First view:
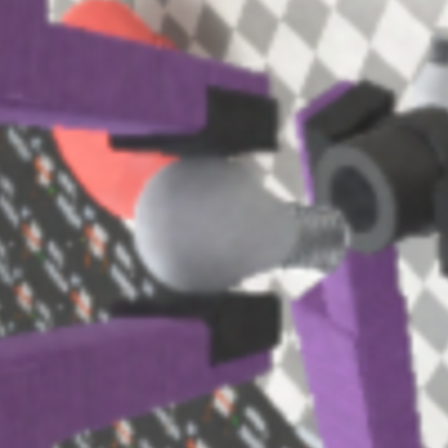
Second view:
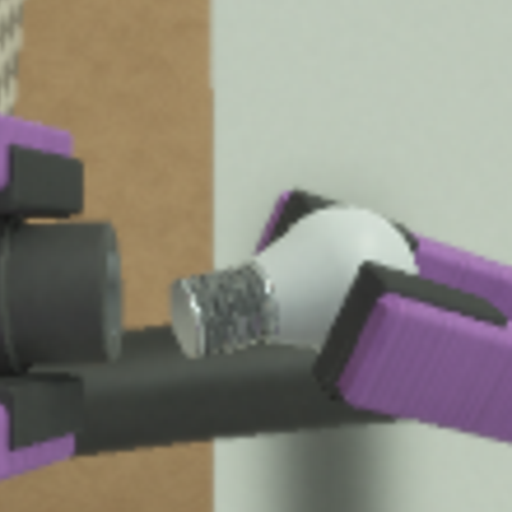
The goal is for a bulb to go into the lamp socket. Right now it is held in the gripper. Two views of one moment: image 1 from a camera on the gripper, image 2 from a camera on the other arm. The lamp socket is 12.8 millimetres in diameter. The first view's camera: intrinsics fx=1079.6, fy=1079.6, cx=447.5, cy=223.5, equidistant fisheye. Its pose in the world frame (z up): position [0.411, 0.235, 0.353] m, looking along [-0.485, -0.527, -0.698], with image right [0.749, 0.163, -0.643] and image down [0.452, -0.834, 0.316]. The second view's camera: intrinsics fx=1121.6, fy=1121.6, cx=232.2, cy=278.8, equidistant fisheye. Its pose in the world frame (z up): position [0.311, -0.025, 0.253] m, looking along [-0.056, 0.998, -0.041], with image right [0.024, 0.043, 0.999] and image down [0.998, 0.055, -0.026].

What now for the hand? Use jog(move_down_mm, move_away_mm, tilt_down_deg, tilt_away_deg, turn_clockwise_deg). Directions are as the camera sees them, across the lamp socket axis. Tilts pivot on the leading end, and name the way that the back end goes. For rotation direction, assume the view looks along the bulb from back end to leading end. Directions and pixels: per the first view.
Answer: jog(-5.0, 1.4, 24, 7, 0)
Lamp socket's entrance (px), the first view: (353, 199)
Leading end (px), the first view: (327, 241)
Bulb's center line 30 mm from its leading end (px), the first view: (180, 220)
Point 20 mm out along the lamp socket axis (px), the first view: (268, 235)
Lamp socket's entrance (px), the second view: (113, 291)
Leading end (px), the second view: (182, 319)
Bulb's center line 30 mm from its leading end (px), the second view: (368, 274)
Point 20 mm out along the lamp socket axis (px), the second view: (251, 286)
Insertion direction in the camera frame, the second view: [-1.00, 0.04, 0.04]
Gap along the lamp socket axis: 10.2 mm
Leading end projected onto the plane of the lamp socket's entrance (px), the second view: (111, 322)
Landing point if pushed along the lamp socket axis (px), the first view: (368, 223)
